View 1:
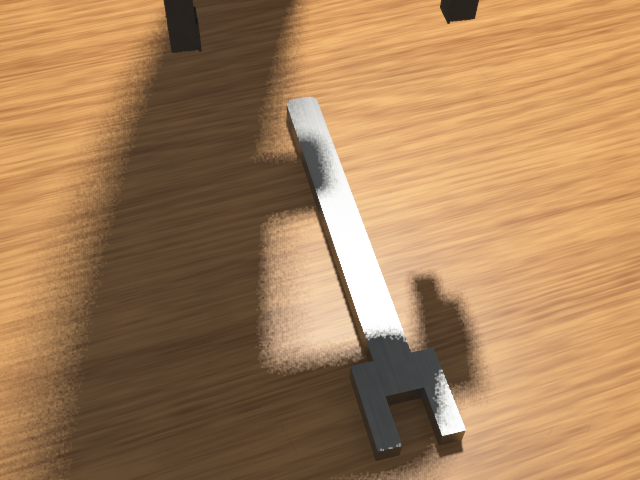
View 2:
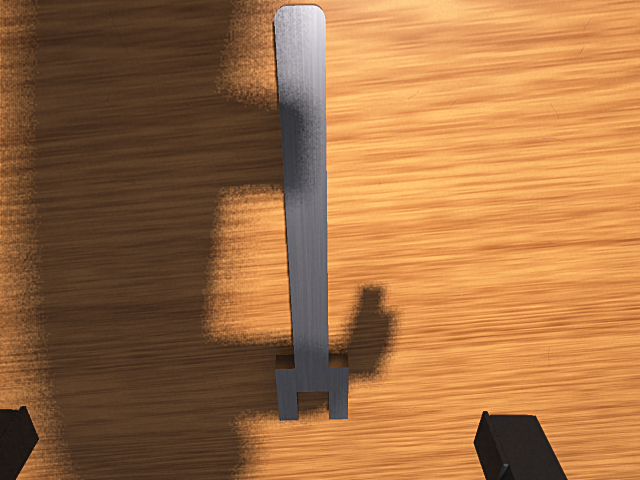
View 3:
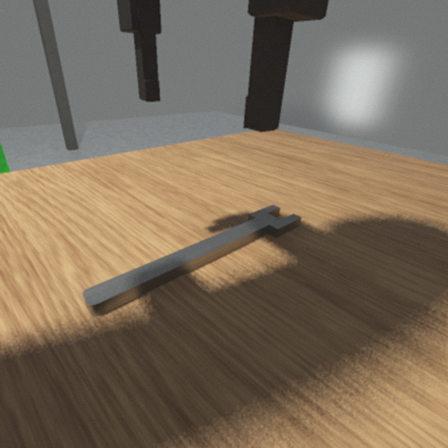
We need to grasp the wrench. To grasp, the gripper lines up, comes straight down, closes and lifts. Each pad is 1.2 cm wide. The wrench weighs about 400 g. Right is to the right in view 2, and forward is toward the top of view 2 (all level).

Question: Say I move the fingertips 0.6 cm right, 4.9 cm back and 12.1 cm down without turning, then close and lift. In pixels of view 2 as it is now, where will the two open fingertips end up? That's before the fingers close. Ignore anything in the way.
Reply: [195, 286] and [400, 290]

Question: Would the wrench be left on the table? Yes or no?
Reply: No

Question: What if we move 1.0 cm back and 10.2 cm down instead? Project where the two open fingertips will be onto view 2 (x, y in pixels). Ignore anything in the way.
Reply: [161, 239] and [402, 244]

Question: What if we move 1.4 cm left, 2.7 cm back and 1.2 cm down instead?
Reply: [34, 451] and [400, 454]

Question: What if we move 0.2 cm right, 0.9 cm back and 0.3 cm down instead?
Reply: [58, 436] and [474, 439]
